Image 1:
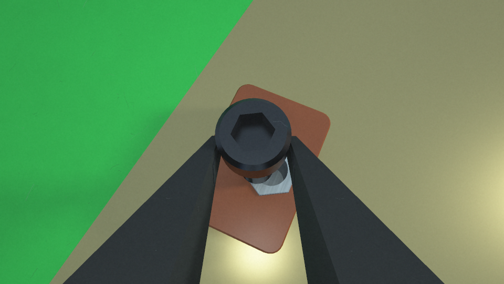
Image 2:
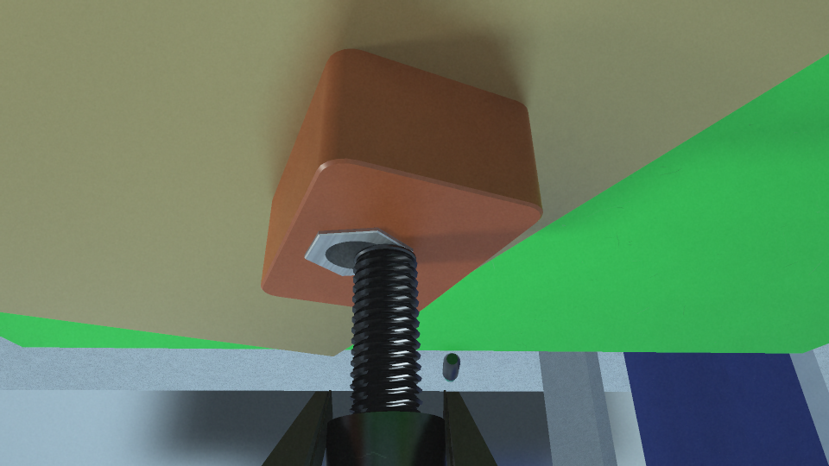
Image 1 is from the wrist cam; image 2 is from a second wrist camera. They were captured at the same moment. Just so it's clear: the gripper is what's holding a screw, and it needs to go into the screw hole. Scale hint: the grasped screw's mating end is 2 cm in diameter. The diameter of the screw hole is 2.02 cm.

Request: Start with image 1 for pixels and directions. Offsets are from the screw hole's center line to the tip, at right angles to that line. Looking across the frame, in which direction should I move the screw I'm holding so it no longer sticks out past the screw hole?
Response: To the right.

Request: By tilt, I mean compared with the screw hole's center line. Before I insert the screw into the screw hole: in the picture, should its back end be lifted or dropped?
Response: Lifted
